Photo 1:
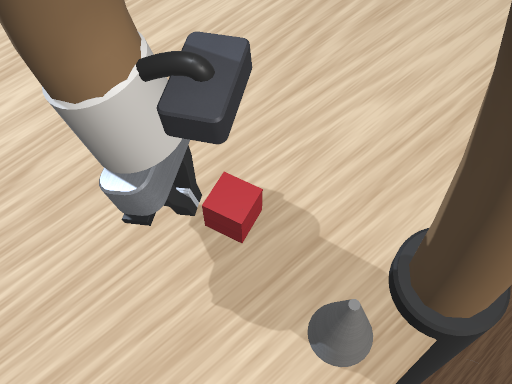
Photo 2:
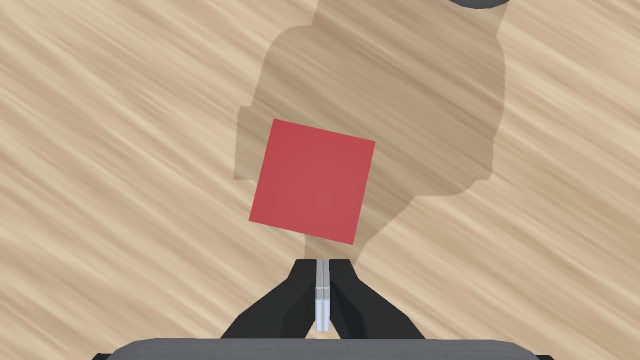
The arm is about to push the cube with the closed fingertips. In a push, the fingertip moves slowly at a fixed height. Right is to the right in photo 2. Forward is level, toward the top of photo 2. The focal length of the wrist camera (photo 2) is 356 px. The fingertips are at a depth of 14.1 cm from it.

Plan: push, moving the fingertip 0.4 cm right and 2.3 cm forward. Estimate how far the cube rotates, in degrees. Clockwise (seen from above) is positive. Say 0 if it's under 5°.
-15

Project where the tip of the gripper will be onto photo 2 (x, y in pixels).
(332, 219)
